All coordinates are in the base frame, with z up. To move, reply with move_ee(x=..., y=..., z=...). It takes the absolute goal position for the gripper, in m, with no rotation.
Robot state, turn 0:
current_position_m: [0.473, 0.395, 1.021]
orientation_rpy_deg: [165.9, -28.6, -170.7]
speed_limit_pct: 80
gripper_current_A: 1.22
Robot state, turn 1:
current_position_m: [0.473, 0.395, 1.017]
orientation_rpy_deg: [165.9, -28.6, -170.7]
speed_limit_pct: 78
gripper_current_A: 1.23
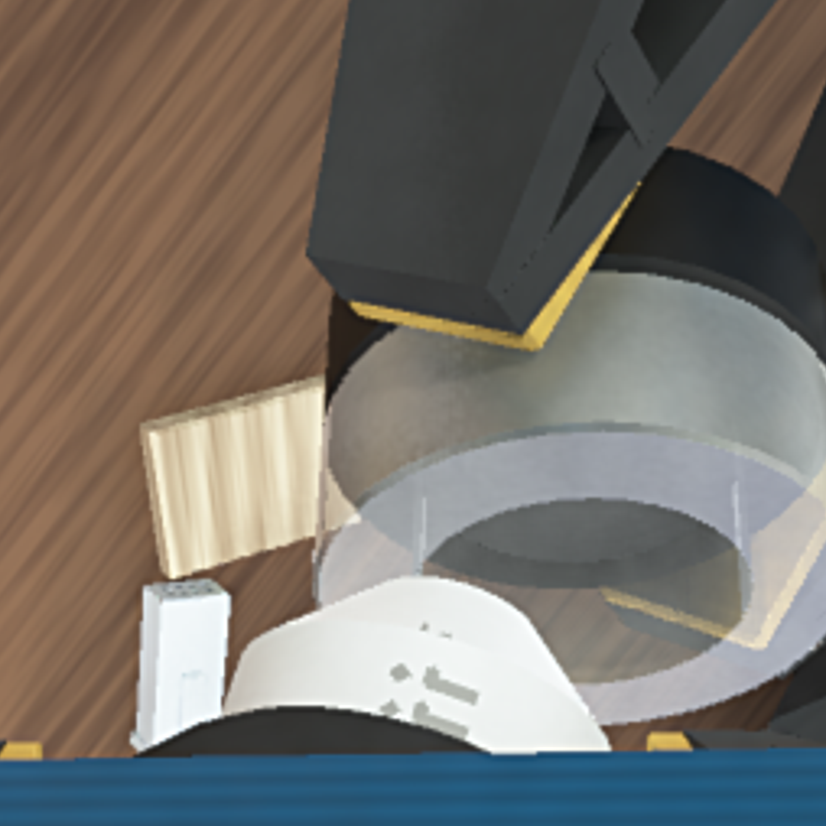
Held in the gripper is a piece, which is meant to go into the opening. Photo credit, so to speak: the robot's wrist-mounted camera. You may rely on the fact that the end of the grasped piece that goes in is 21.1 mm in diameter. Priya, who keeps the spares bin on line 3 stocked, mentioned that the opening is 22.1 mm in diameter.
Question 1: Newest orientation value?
[165.9, -28.6, -170.7]

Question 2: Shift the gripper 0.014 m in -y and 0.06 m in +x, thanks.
move_ee(x=0.533, y=0.381, z=1.017)
